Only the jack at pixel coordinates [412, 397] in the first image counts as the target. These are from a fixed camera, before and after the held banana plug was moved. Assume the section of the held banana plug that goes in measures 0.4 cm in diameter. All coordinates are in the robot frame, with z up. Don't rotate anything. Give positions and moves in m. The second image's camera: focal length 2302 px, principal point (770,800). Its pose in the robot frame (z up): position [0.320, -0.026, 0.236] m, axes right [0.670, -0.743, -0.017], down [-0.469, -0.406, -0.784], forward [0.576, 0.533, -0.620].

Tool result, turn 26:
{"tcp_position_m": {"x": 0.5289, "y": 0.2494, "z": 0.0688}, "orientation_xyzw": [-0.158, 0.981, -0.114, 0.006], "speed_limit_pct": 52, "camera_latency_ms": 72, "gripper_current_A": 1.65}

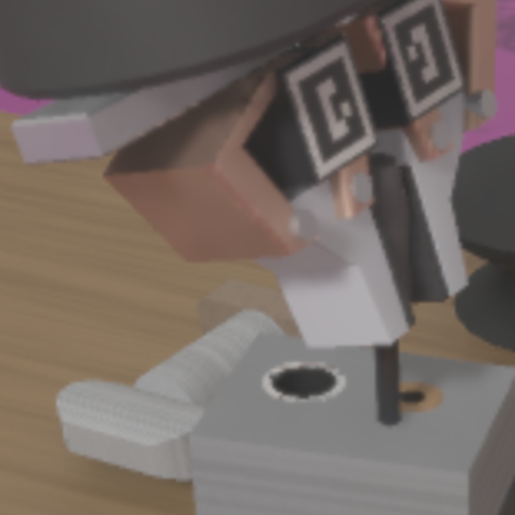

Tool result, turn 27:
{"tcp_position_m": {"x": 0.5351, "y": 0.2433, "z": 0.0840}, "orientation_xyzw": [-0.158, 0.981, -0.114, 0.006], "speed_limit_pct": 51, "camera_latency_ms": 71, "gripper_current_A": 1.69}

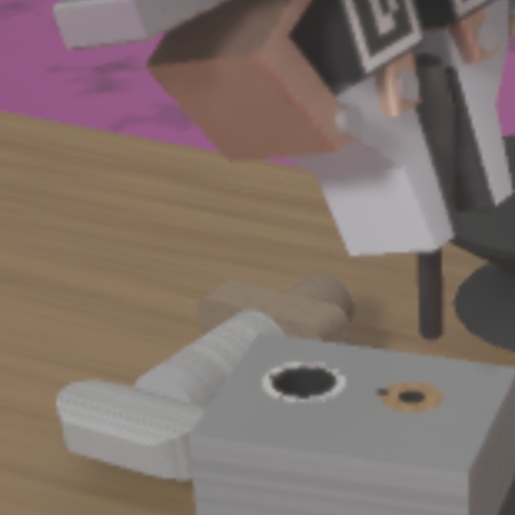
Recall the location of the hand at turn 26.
{"x": 0.5289, "y": 0.2494, "z": 0.0688}
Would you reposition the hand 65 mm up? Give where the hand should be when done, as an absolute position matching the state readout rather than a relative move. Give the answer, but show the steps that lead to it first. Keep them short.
Now at {"x": 0.5351, "y": 0.2433, "z": 0.0840}
Move by {"x": 0.0000, "y": 0.0000, "z": 0.0650}
x: 0.5351 + 0.0000 = 0.5351
y: 0.2433 + 0.0000 = 0.2433
z: 0.0840 + 0.0650 = 0.1490
Final answer: {"x": 0.5351, "y": 0.2433, "z": 0.1490}
